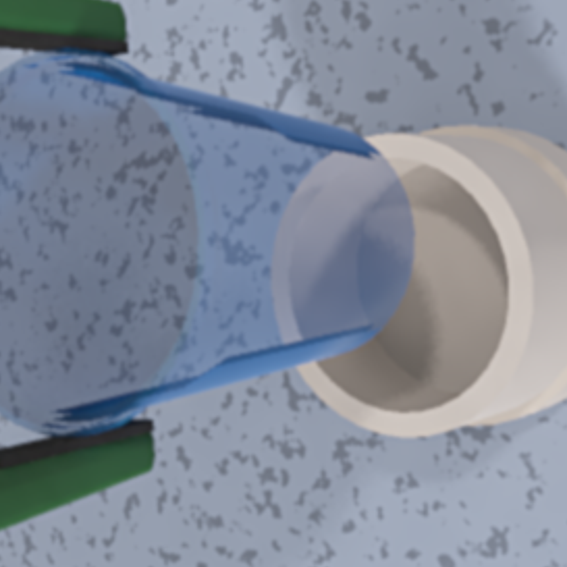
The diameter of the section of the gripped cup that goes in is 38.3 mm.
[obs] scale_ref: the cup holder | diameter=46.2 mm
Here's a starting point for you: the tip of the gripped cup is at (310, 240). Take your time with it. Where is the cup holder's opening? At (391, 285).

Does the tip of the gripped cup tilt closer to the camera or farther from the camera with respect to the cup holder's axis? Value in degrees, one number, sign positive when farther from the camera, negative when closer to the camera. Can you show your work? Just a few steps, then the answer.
If it were straight, the gripped cup would be seen about 35° from end-on
It's seen about 33° from end-on
Its back end leans 35 - 33 = 2° closer to the camera, so its tip points farther from the camera
Final answer: 2
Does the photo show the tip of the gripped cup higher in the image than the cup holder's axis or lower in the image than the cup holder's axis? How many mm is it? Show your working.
Tip at (310, 240), cup holder at (391, 285)
Gap along the axis ≈ 26.3 mm
Pushed straight in, it lands at (395, 233)
Its miss has a component of 51.4 px up in the image
Scale that way ≈ 5.55 px/mm
Offset = 51.4 / 5.55 = 9.3 mm
Final answer: higher, 9.3 mm
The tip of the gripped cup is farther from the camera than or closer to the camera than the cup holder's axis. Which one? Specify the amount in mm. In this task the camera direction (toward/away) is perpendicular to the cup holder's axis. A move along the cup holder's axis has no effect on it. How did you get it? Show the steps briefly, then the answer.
Tip at (310, 240), cup holder at (391, 285)
Gap along the axis ≈ 26.3 mm
Pushed straight in, it lands at (395, 233)
Its miss has a component of 9.8 px closer to the camera
Scale that way ≈ 4.76 px/mm
Offset = 9.8 / 4.76 = 2.1 mm
Final answer: closer, 2.1 mm
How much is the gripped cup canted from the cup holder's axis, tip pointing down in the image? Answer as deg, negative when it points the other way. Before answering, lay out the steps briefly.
Tip at (310, 240)
50 mm back along its center line: (103, 241)
If it were straight, that would be at (93, 259)
The difference has a component of 16.3 px up in the image
At about 7.58 px/mm, that's 16.3 / 7.58 = 2.2 mm
Its back end leans asin(2.2 / 50) = 3° that way, so its tip points down in the image
Final answer: 3
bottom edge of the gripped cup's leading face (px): (322, 357)
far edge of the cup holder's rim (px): (290, 295)
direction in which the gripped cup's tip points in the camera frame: [0.61, 0.03, 0.80]
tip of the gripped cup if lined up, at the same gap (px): (307, 297)
